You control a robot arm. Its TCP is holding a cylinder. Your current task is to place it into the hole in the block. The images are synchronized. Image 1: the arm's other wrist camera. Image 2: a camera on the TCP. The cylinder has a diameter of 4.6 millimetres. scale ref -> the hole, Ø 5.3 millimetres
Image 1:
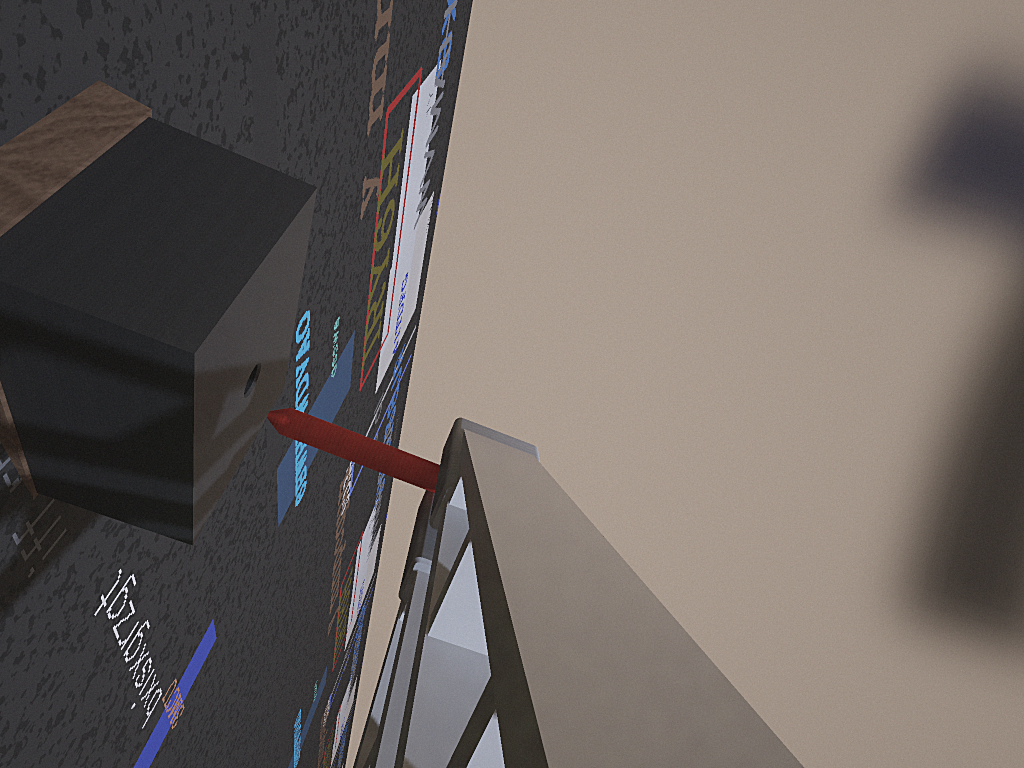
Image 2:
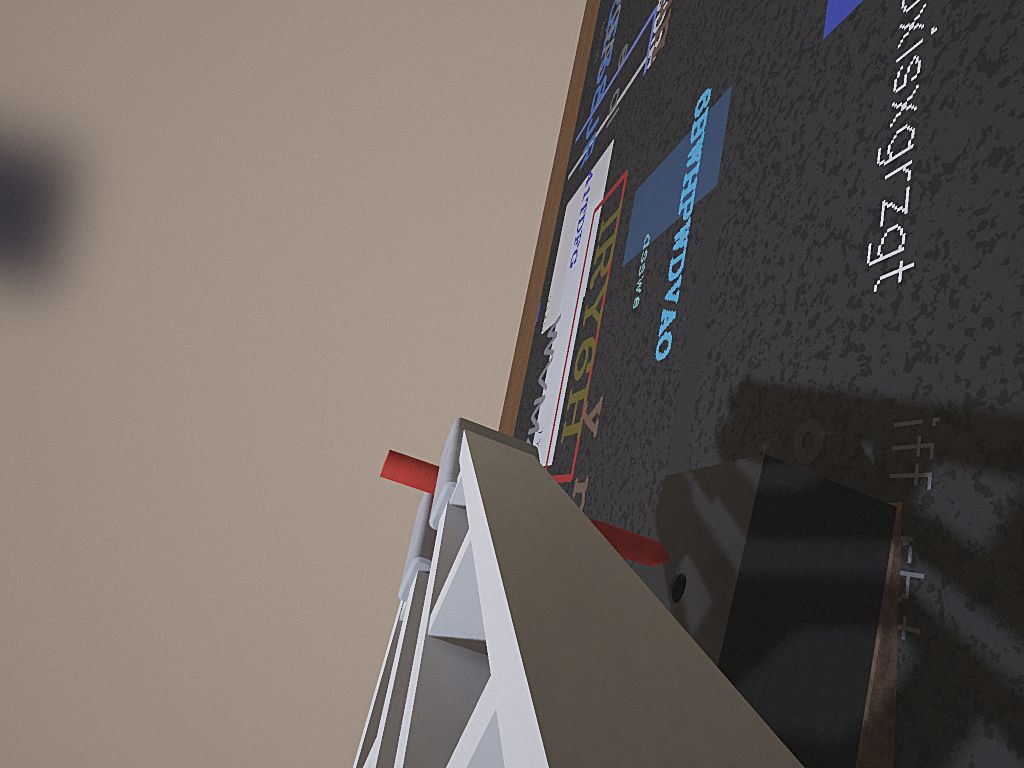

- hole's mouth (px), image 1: (252,380)
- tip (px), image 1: (268,414)
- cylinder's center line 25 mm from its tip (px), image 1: (414,470)
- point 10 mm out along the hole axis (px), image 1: (313,402)
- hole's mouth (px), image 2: (677,587)
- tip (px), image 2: (668,558)
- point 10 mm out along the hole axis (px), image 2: (626,568)
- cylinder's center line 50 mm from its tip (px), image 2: (396,467)
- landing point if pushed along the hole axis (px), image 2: (688,566)
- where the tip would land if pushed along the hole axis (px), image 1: (244,405)
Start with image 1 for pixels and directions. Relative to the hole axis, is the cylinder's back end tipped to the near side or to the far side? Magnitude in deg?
near side, 3°
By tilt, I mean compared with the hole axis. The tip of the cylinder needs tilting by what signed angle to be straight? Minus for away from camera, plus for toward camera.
+3°
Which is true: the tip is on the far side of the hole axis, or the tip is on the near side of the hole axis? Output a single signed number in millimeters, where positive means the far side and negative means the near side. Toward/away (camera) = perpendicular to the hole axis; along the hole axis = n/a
1.7
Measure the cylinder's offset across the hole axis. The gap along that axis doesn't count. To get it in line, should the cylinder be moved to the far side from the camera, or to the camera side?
To the camera side, 1.7 mm.
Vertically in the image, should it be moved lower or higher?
Higher
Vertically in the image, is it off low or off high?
Low
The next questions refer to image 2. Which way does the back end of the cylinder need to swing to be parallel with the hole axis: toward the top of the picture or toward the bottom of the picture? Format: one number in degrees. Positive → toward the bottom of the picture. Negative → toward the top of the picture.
-1
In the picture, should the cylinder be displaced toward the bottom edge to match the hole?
Yes
